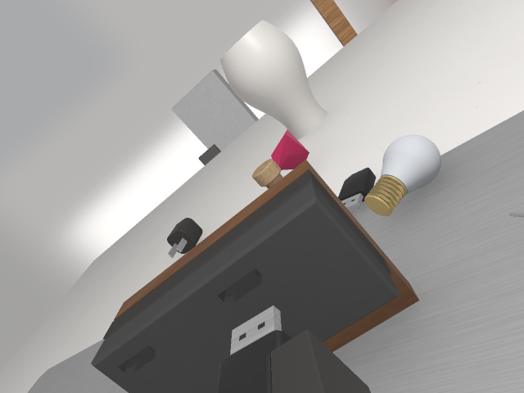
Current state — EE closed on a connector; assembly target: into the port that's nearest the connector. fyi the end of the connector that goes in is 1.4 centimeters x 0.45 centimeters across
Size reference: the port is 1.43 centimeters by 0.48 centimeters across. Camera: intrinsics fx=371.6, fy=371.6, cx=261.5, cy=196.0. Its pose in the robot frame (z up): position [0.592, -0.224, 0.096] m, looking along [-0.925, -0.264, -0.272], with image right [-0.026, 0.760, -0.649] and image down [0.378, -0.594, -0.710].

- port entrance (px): (241, 287)
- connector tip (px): (258, 321)
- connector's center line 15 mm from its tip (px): (257, 376)
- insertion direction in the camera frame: [0.03, -0.38, 0.93]
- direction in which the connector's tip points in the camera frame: [-0.01, -0.52, 0.85]
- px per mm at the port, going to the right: 3.6
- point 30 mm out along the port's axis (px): (230, 376)
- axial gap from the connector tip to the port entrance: 0.0099 m
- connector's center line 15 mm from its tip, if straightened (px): (255, 368)
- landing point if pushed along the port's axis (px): (259, 297)
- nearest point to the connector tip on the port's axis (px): (238, 311)

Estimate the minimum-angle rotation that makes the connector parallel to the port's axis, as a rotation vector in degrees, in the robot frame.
[0, -8, 4]

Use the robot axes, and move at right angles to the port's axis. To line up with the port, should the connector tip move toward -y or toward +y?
-y

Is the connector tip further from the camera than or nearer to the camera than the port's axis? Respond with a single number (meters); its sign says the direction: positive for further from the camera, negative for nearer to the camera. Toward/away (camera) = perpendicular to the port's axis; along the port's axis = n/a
0.0028

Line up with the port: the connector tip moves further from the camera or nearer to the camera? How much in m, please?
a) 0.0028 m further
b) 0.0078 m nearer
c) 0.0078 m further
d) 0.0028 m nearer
d

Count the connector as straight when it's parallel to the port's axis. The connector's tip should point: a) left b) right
b

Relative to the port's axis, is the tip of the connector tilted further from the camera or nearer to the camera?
nearer

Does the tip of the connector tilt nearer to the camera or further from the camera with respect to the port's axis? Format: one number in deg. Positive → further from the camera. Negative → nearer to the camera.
-9
